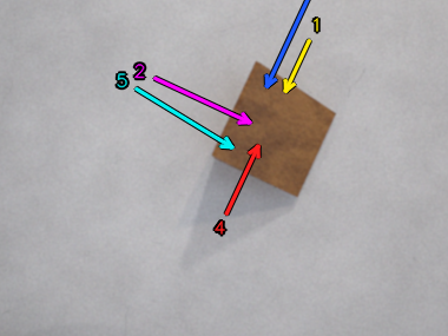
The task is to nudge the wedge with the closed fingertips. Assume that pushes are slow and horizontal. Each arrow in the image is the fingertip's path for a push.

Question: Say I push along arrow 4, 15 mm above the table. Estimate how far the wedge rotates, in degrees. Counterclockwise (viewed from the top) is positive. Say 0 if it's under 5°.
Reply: 0
